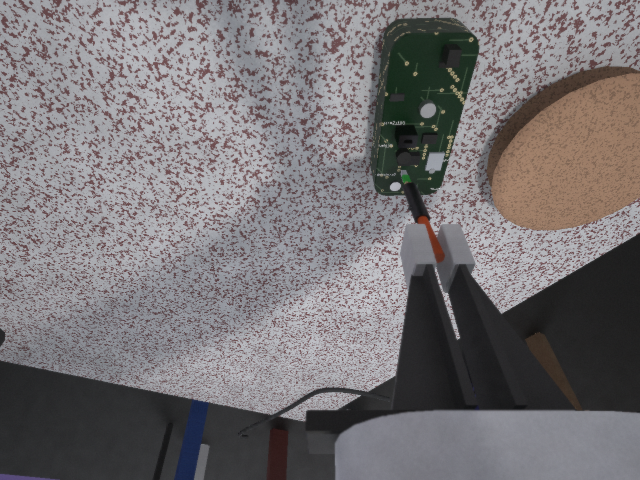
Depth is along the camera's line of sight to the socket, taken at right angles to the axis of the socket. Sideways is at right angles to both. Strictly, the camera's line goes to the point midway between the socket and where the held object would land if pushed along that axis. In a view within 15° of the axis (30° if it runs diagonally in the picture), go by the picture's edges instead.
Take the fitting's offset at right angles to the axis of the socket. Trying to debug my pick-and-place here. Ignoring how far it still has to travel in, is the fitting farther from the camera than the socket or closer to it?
Farther

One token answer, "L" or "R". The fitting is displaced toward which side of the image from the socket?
L

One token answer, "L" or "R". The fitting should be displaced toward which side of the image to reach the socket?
R

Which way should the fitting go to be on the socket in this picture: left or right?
right

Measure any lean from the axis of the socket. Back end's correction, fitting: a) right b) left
b

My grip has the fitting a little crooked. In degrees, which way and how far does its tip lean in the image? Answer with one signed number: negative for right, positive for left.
2°

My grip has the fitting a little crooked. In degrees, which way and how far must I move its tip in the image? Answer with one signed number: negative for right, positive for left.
-2°
